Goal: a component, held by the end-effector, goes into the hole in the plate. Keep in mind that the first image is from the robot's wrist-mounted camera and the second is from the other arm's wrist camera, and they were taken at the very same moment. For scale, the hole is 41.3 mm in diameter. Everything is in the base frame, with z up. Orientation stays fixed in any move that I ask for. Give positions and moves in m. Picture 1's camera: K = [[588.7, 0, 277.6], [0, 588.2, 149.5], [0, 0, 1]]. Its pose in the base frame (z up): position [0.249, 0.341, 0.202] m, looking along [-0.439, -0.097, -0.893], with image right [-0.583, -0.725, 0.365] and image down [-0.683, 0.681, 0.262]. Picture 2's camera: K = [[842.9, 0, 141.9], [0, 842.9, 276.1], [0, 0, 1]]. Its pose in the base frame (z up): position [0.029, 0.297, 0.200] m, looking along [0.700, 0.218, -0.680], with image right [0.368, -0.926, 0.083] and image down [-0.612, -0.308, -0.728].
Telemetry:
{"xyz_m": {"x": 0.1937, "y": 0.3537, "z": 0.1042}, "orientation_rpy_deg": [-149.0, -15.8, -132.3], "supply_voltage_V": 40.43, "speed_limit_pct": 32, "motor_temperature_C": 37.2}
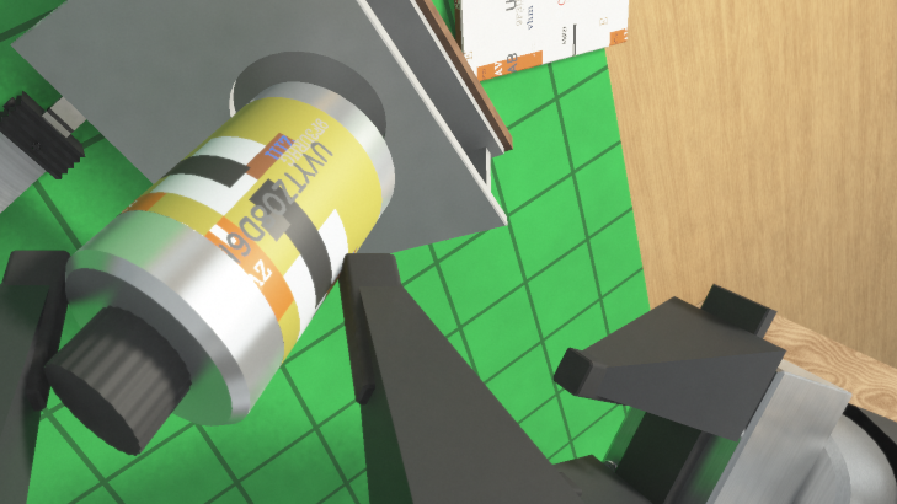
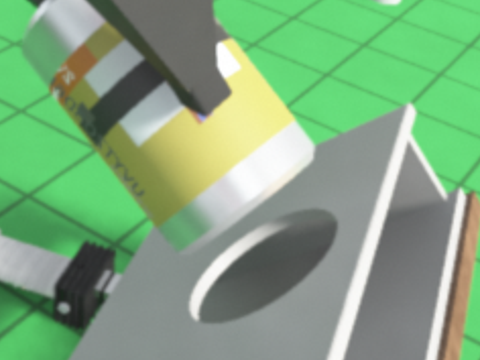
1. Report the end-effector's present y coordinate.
0.3537 m
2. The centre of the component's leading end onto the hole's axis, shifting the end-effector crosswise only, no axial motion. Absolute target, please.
{"x": 0.1946, "y": 0.3589, "z": 0.0992}
